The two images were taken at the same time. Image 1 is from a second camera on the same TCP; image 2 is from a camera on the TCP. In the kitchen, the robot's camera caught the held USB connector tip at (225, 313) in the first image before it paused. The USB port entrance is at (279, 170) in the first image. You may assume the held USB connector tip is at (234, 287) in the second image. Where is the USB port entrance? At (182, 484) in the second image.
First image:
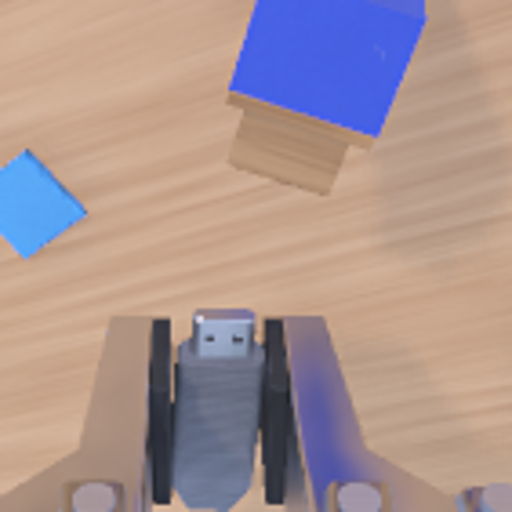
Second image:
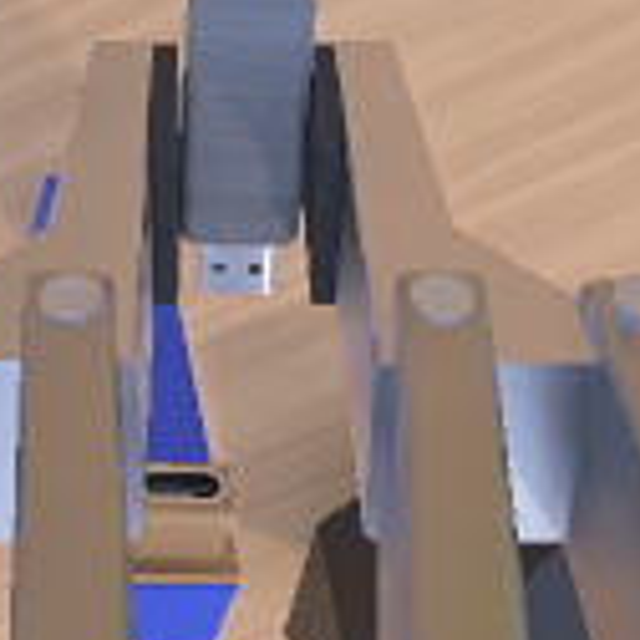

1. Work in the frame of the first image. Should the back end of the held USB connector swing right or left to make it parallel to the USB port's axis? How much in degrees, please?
left, 10.8 degrees
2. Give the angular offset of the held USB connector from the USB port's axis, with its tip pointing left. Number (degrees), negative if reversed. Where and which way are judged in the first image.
+10.8
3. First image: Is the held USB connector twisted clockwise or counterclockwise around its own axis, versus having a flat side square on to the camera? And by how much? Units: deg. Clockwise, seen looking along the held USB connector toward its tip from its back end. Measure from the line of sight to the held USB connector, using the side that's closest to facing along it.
clockwise, 5.0 degrees
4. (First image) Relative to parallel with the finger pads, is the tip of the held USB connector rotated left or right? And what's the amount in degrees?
right, 2.6 degrees
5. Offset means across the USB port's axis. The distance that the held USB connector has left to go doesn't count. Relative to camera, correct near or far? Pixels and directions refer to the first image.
Near
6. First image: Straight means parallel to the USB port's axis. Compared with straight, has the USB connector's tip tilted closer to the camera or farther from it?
Closer to the camera.
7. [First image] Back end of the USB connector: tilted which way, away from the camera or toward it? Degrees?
Away from the camera, 8.7°
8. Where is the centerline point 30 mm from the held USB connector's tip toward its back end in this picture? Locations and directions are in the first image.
(212, 462)
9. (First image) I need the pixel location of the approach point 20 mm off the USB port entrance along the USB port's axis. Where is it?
(229, 308)
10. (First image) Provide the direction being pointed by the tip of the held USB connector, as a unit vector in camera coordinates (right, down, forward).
[0.03, -0.81, -0.59]
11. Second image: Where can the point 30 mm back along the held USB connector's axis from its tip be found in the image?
(250, 29)
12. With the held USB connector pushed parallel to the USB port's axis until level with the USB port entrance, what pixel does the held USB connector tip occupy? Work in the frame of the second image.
(175, 446)
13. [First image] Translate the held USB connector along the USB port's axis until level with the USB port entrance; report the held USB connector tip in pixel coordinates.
(283, 152)
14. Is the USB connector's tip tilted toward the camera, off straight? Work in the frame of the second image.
Yes.
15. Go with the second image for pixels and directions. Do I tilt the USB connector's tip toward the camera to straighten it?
No.
